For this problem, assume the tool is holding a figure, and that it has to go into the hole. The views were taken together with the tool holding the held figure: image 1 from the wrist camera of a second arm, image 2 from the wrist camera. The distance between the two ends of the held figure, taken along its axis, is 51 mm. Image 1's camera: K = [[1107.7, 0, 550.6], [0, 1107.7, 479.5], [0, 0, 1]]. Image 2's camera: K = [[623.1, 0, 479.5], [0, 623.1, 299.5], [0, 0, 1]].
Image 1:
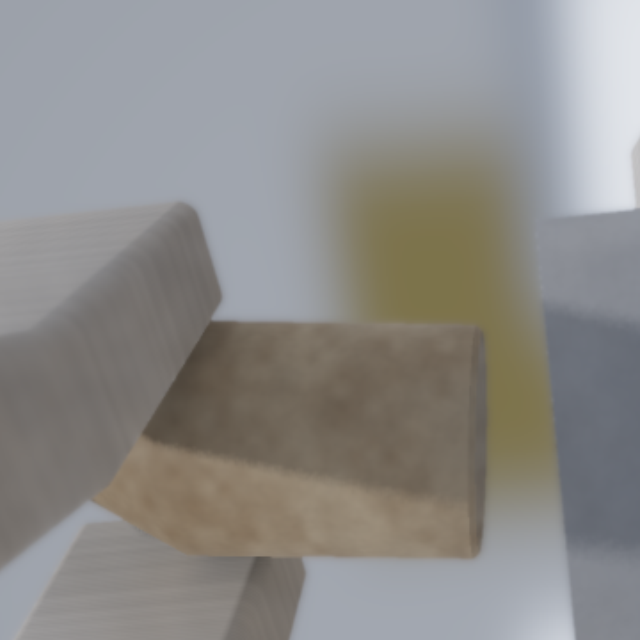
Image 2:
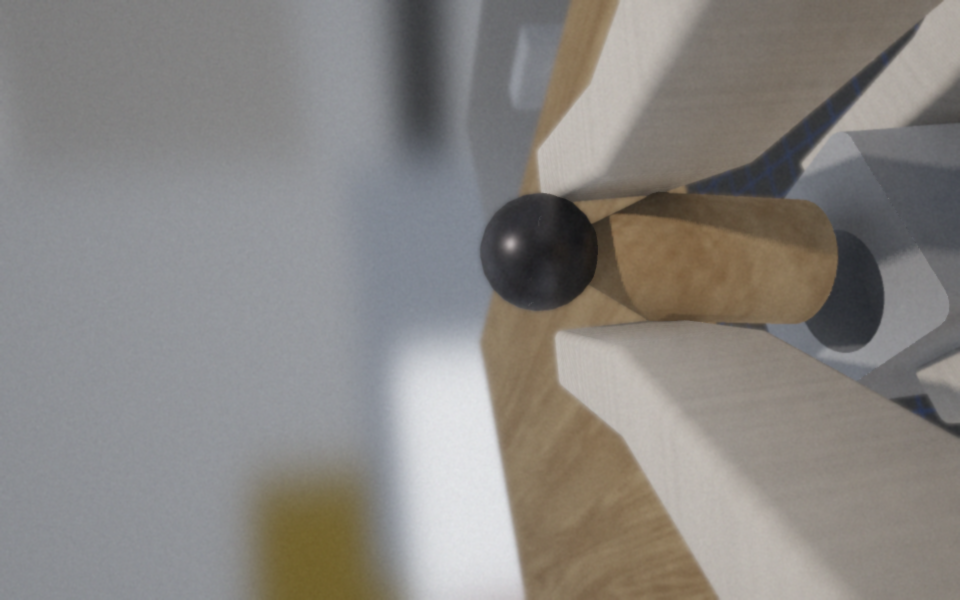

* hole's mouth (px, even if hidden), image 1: [571, 483]
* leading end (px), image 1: [481, 442]
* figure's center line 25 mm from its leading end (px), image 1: [185, 438]
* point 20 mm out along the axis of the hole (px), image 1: [345, 504]
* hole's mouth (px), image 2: [835, 291]
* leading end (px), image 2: [795, 262]
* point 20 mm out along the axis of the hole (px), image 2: [721, 304]
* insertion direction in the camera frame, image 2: [0.99, -0.10, 0.14]
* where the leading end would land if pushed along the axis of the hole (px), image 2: [835, 258]
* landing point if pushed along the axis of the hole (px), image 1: [564, 434]
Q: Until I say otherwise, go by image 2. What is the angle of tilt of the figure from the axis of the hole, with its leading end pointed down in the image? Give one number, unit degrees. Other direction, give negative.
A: +7
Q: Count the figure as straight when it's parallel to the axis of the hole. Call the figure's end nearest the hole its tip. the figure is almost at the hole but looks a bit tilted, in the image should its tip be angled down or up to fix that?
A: its tip should be angled up.
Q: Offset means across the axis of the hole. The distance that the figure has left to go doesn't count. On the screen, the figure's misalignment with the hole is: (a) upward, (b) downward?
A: (a) upward
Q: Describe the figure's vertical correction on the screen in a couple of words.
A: Move it down
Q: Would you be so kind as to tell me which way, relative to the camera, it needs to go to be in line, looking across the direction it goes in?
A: Away from the camera
